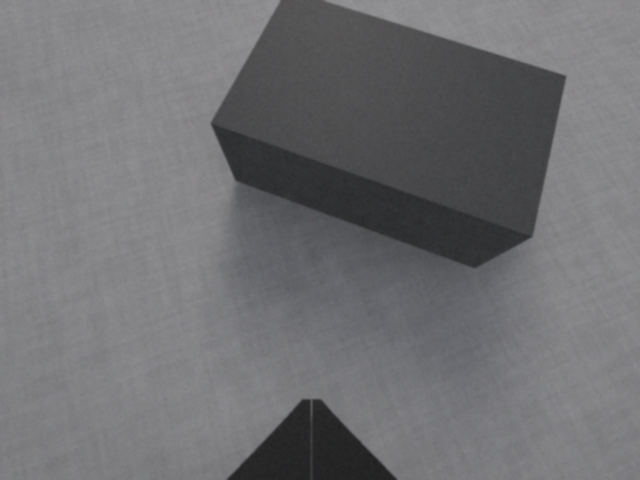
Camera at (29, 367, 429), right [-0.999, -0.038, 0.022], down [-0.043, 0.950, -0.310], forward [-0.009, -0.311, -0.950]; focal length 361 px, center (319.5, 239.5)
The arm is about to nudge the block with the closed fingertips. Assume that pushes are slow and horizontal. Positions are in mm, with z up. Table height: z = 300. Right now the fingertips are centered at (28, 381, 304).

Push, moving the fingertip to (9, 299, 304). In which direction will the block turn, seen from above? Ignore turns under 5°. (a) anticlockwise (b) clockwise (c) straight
c

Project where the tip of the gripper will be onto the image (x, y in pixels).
(370, 175)

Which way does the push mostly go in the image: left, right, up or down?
up

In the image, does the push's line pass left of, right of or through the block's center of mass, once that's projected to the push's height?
Through it
